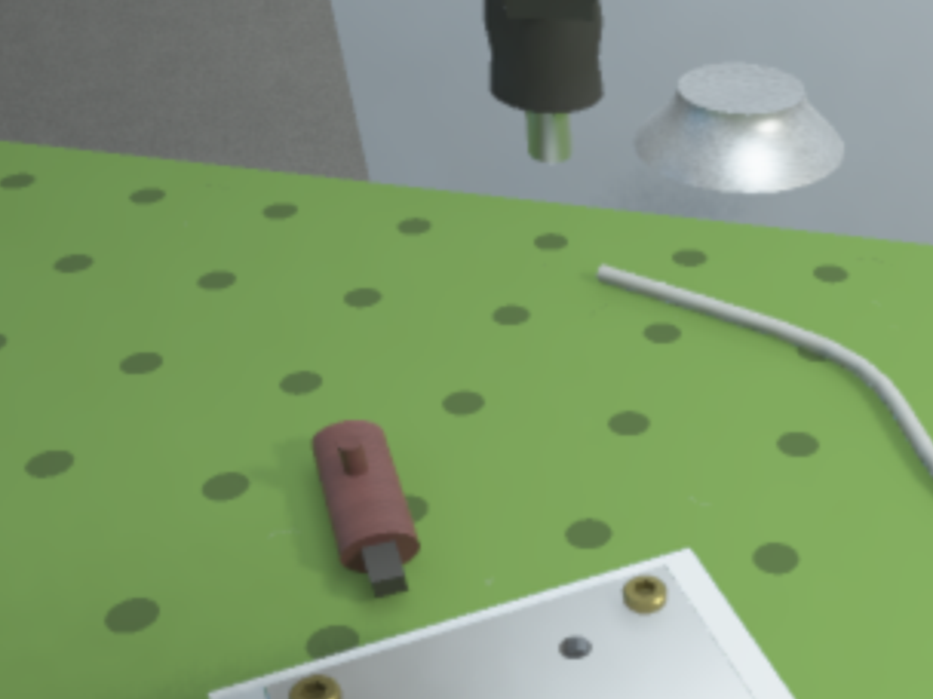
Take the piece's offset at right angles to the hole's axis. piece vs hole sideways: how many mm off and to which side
3 mm, right
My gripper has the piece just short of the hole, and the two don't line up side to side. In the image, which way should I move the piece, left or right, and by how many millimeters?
Left, 3 mm
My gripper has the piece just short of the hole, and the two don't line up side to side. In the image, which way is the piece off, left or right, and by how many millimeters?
Right, 3 mm
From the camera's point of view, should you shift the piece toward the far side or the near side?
The near side
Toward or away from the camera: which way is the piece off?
Away from the camera
